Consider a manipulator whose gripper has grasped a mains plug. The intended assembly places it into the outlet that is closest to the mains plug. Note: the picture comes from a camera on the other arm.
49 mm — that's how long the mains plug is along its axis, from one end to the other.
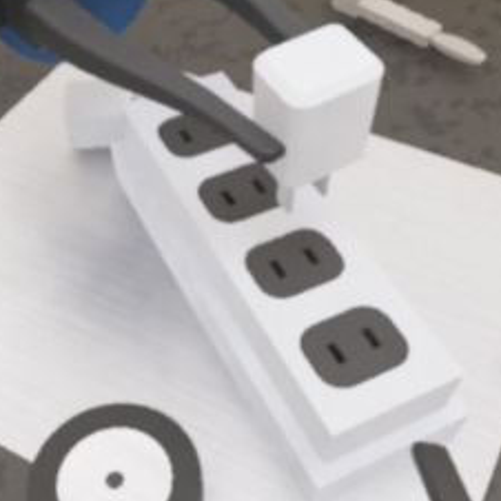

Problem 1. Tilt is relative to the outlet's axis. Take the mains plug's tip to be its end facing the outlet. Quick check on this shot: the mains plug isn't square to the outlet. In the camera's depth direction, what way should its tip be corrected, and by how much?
Toward the camera, 3°
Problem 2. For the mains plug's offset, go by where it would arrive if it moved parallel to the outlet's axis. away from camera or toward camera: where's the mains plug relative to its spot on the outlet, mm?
away from camera, 2.0 mm
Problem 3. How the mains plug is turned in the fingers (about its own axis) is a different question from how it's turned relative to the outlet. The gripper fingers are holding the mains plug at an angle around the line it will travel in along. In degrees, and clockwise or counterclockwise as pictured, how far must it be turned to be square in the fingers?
10 degrees, counterclockwise
